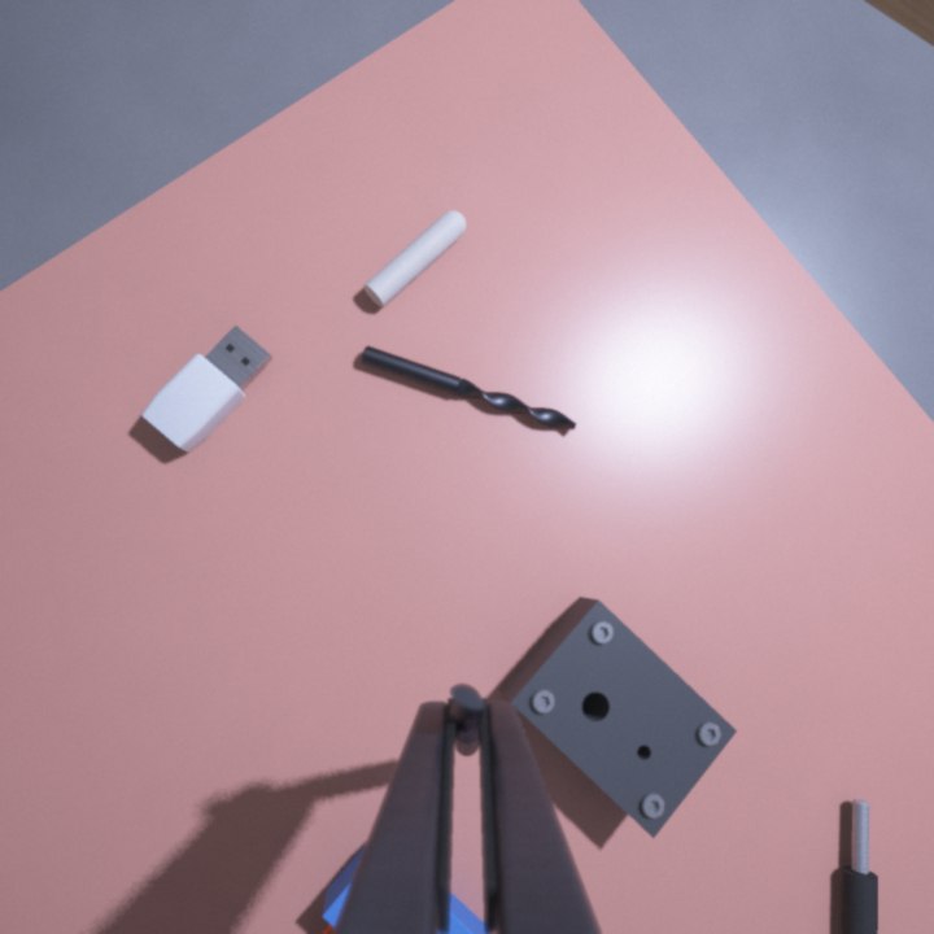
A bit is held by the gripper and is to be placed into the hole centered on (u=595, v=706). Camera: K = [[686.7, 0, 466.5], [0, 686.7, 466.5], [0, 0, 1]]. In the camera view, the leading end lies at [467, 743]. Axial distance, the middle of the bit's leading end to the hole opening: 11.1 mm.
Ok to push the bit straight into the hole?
No. Swing the bit's tail end 6° right and 20° down in the image, pivoting on its leading end. Move the bit 32.7 mm right and 4.9 mm up in the image. Then push it straight in.
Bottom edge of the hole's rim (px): [596, 721]
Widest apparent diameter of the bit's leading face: 21 px
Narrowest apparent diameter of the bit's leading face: 19 px
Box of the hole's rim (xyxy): [581, 691, 609, 721]
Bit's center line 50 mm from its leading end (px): [467, 709]
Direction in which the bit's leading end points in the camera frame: [0.00, 0.46, 0.89]
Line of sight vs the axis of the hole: 20°
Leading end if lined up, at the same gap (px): [610, 716]
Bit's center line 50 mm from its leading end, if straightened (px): [506, 830]
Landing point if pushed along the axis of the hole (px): [461, 731]
